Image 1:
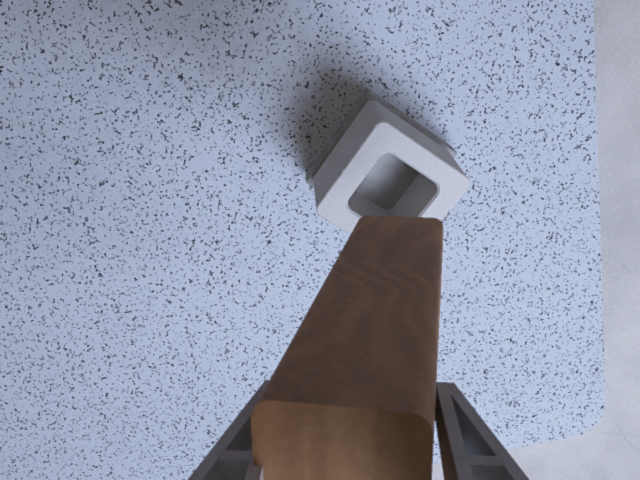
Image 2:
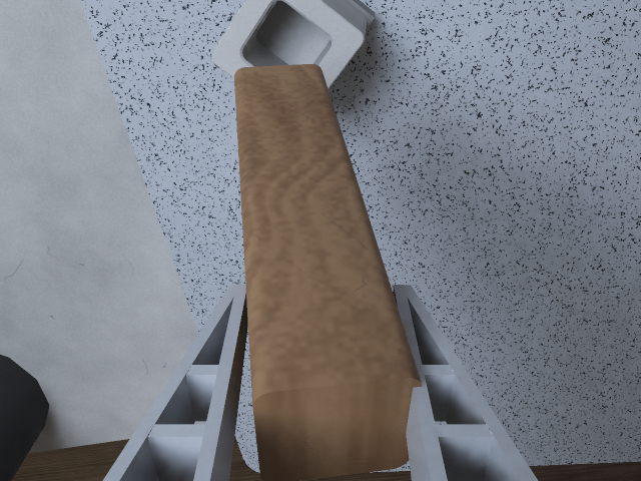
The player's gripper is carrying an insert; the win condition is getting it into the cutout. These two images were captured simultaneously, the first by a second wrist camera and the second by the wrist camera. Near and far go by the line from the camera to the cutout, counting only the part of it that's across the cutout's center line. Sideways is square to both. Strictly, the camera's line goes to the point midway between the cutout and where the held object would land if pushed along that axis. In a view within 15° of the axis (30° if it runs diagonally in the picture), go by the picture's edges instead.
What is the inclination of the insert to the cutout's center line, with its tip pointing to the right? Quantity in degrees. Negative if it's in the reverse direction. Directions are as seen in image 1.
9
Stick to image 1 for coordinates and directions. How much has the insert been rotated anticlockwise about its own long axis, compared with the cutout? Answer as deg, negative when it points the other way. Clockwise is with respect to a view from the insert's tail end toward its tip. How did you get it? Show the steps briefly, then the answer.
Across its tip, its midline runs from (356, 256) to (442, 259)
Matched to the cutout, that would run from (364, 232) to (433, 283)
So it's rolled about 36° anticlockwise
So: 36
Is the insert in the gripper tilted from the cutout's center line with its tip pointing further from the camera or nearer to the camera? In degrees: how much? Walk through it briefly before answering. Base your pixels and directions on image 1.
Tip at (399, 257)
50 mm back along its center line: (378, 337)
If it were straight, that would be at (439, 374)
The difference has a component of 49.6 px nearer to the camera
At about 4.47 px/mm, that's 49.6 / 4.47 = 11.1 mm
Its tail end leans asin(11.1 / 50) = 13° that way, so its tip points further from the camera
So: Further, 13°
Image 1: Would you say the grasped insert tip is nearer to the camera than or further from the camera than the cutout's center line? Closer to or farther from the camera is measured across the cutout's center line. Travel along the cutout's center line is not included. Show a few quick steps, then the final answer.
Image 1: tip at (399, 257), cutout at (392, 196)
Image 2: tip at (280, 106), cutout at (286, 48)
Let g be the gap along the axis, d the offset away from image 1's camera, and s the offset to the right in image 1
s ≈ -4.4 mm
In image 1 it looks 15.0 mm out along the axis: 0.38 g + 0.92 d + 0.02 s = 15.0
In image 2 it looks 12.7 mm out along the axis: 0.28 g - 0.59 d + 0.76 s = 12.7
Solving: g = 49.1 mm, d = -3.9 mm
So: Nearer
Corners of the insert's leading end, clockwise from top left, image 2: (233, 67), (322, 63), (322, 141), (240, 146)
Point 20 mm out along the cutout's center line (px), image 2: (276, 65)
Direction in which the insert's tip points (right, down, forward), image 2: [-0.13, -0.63, 0.76]
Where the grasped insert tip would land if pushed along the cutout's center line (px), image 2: (303, 56)
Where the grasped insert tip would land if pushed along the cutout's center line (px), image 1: (375, 190)
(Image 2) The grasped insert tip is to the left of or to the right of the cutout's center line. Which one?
Right
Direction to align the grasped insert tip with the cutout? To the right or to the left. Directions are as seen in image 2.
Left
